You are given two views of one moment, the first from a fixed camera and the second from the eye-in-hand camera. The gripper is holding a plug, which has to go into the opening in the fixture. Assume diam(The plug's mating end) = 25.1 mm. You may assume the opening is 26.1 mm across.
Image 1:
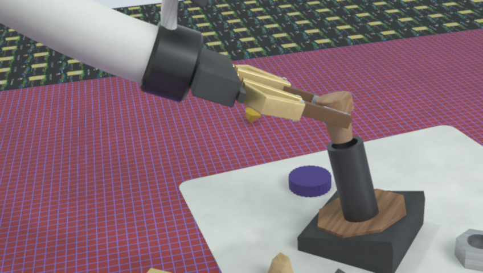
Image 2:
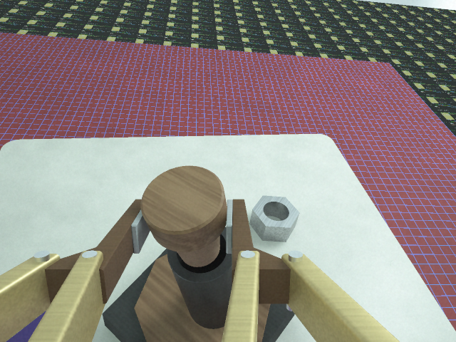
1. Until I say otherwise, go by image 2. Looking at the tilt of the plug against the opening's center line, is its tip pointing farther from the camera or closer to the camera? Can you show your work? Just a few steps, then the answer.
If it were straight, the plug would be seen about 28° from end-on
It's seen about 30° from end-on
Its back end leans 30 - 28 = 2° farther from the camera, so its tip points closer to the camera
So: closer
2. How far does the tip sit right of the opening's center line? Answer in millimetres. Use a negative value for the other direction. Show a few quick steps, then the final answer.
Tip at (199, 248), opening at (201, 249)
Gap along the axis ≈ 4.0 mm
Pushed straight in, it lands at (200, 251)
Its miss has a component of 1.6 px left
Scale that way ≈ 1.96 px/mm
Offset = 1.6 / 1.96 = 0.8 mm
So: -0.8
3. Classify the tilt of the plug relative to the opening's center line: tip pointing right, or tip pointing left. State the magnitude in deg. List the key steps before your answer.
Tip at (199, 248)
30 mm back along its center line: (188, 215)
If it were straight, that would be at (192, 216)
The difference has a component of 3.2 px left
At about 2.28 px/mm, that's 3.2 / 2.28 = 1.4 mm
Its back end leans asin(1.4 / 30) = 3° that way, so its tip points right
So: right, 3 degrees
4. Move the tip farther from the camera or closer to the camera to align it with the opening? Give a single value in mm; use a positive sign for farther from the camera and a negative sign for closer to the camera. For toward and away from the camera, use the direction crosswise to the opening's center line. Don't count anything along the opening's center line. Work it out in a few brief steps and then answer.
Image 2: tip at (199, 248), opening at (201, 249)
Image 1: tip at (342, 139), opening at (344, 143)
Let g be the gap along the axis, d the offset away from image 2's camera, and s the offset to the right in image 2
s ≈ -0.8 mm
In image 2 it looks 0.7 mm out along the axis: 0.46 g + 0.89 d = 0.7
In image 1 it looks 3.8 mm out along the axis: 0.93 g + 0.16 d - 0.33 s = 3.8
Solving: g = 4.0 mm, d = -1.3 mm
So: 1.3
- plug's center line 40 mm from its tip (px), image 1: (333, 100)
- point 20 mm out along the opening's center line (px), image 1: (340, 124)
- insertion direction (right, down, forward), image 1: [0.26, 0.91, 0.32]
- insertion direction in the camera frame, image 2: [0.04, 0.63, 0.78]
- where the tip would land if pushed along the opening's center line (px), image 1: (343, 143)
